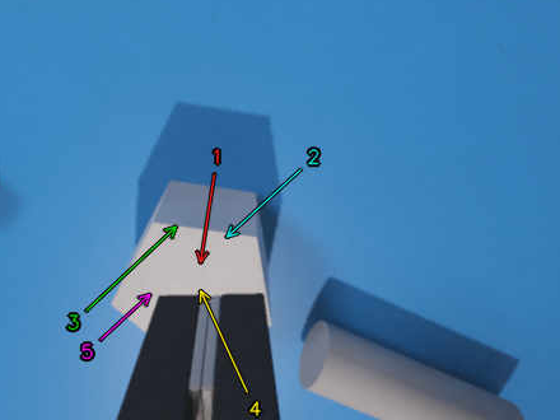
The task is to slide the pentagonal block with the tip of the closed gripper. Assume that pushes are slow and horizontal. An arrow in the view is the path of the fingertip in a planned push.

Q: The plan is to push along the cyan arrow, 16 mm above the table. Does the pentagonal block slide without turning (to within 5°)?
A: Yes.
